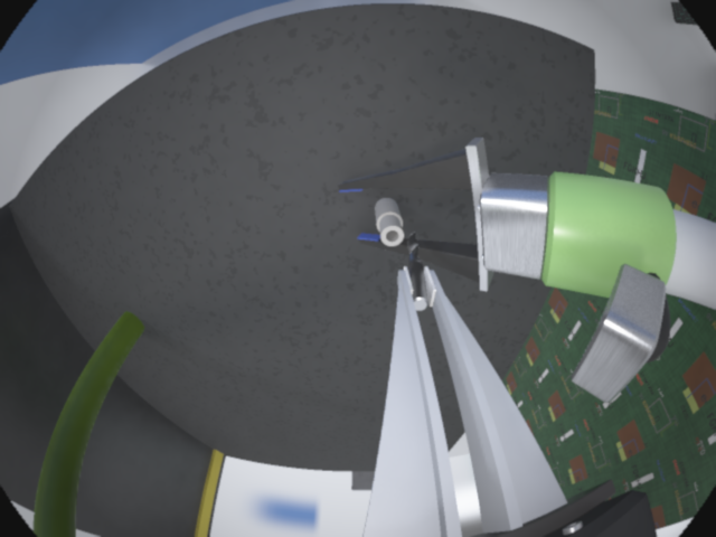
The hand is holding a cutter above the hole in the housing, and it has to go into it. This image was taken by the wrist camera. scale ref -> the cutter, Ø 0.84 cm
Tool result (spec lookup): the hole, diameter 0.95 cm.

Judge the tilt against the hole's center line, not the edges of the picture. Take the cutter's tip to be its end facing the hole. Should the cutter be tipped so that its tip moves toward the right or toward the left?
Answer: Its tip should move toward the left.
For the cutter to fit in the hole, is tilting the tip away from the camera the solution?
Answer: No
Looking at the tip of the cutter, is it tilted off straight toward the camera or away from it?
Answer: Away
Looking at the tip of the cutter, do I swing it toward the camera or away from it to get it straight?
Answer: Toward
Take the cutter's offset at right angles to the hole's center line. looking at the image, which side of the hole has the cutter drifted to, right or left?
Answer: right
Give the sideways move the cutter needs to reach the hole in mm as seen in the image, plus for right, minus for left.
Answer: -14.2 mm
